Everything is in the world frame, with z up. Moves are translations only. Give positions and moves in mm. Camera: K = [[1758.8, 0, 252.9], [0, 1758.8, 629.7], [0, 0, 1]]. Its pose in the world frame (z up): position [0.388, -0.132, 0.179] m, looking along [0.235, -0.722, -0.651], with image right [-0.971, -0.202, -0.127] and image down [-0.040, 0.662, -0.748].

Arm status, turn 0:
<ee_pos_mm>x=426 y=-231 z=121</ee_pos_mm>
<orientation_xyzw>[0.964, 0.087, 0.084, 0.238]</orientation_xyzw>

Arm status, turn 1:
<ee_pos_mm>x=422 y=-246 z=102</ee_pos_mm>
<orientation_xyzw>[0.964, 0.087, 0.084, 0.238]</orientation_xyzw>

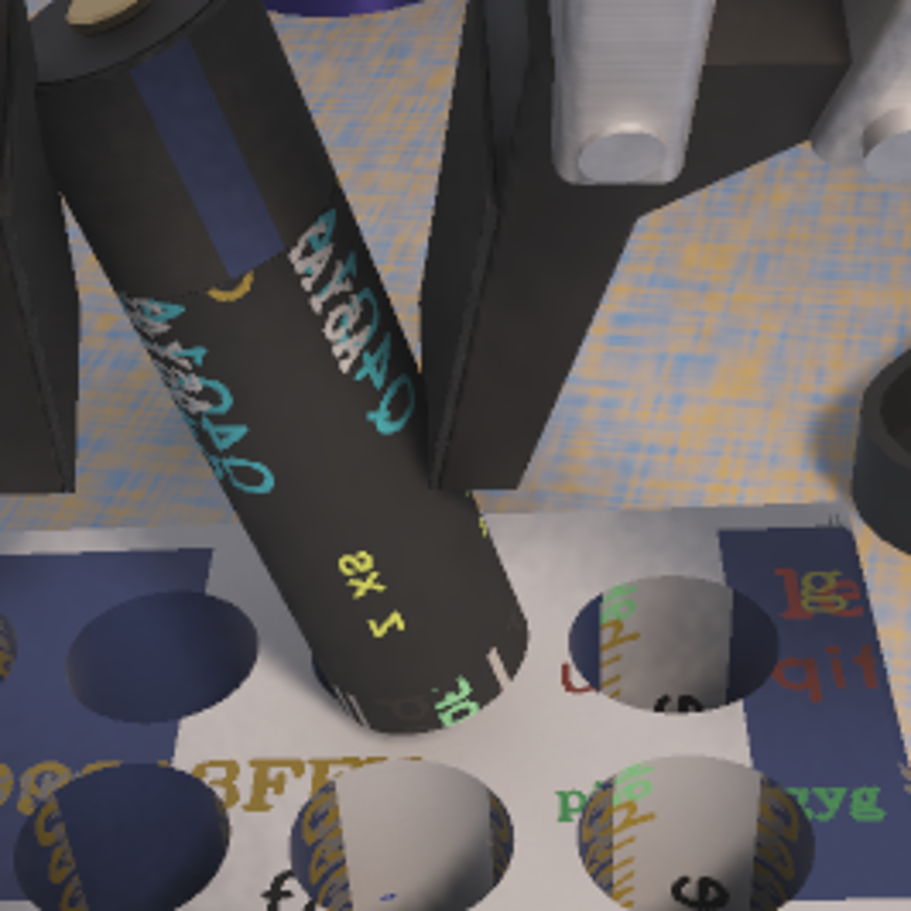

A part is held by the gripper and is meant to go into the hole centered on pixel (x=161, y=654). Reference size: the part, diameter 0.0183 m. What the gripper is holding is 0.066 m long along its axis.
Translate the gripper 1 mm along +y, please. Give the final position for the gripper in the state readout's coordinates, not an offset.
x=422 y=-245 z=102

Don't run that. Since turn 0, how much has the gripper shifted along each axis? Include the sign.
x=-4 y=-15 z=-19
